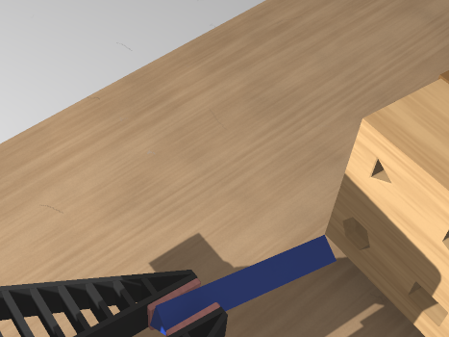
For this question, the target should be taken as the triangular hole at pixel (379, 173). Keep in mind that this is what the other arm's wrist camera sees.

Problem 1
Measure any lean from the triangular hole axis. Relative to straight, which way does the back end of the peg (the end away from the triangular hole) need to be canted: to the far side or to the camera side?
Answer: Far side
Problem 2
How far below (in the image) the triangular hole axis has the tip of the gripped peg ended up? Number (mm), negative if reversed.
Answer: +15
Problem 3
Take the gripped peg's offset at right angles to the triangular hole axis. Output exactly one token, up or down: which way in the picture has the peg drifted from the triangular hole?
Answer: down
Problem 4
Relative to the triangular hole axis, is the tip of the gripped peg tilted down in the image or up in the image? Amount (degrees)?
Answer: down, 5°
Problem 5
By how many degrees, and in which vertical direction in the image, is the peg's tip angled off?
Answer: 5° down
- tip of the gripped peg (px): [325, 249]
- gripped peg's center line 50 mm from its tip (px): [224, 293]
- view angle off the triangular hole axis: 53°
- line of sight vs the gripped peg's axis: 48°
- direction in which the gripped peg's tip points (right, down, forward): [0.83, -0.26, 0.49]
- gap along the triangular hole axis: 37 mm
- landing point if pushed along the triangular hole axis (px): [396, 208]
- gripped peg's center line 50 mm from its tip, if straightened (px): [219, 311]
